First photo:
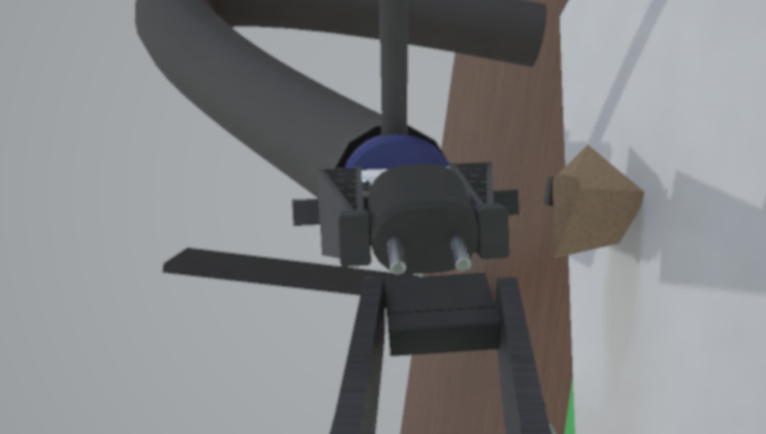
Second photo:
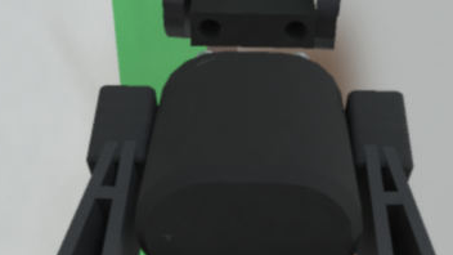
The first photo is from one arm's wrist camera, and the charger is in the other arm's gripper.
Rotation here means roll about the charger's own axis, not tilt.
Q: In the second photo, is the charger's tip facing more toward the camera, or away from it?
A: away
